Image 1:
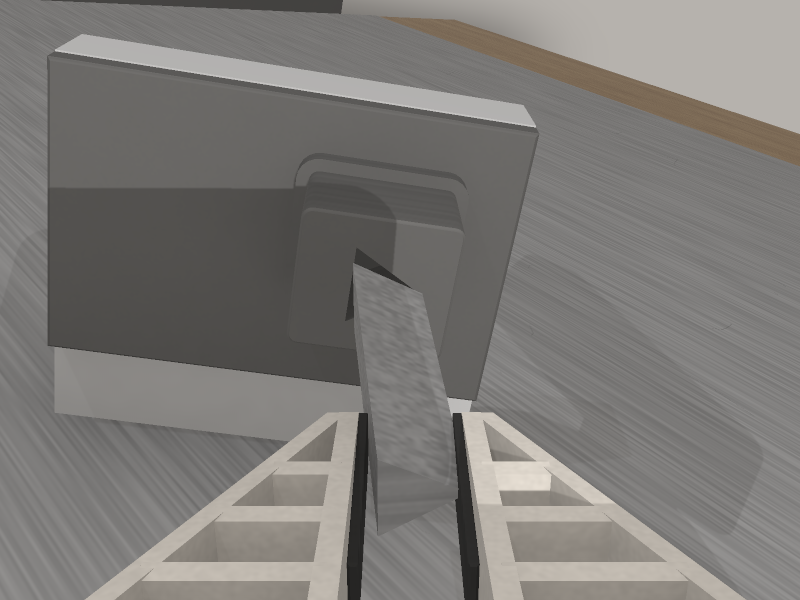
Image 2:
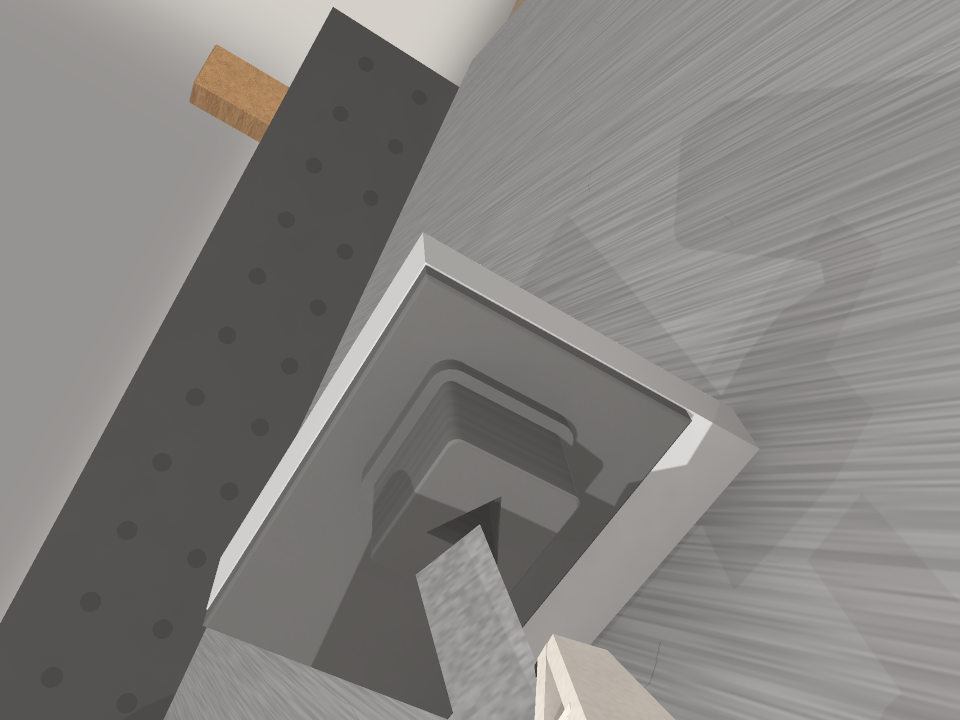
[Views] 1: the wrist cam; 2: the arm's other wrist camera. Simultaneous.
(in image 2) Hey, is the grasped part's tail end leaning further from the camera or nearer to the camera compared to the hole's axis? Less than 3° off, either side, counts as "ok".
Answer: ok
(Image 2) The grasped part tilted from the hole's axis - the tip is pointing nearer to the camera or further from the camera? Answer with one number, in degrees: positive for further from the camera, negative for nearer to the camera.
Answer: 0.7
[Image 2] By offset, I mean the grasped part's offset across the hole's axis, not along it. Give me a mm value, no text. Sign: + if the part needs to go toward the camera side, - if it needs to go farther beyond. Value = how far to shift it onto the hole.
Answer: -1.6
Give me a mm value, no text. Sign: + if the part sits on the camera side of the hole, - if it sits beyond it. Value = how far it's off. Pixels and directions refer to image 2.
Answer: 1.6
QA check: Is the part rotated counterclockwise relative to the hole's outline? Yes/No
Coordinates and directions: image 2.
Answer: Yes
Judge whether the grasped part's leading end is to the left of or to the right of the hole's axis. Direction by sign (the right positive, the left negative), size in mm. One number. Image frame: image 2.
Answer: -2.3
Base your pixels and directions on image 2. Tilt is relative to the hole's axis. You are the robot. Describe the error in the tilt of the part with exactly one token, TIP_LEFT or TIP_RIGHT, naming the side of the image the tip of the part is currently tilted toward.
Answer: TIP_LEFT
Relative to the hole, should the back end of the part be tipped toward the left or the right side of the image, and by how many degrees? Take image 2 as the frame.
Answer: Toward the left side, 9.0 degrees
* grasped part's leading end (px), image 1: (376, 295)
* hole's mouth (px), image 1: (374, 288)
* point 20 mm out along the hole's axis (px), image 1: (373, 354)
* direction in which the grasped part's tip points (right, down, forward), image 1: [-0.11, -0.55, 0.83]
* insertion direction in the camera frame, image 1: [-0.02, -0.43, 0.90]
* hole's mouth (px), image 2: (475, 531)
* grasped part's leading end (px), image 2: (462, 563)
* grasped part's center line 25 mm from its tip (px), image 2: (512, 706)
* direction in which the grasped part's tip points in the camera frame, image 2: [-0.23, -0.41, 0.88]
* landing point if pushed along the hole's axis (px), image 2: (458, 524)
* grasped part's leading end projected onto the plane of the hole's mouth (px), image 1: (376, 271)
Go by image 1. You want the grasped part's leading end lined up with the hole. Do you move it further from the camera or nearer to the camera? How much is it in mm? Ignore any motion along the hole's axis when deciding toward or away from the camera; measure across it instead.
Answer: further, 2.7 mm
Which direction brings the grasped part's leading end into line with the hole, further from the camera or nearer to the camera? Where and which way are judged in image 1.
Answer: further
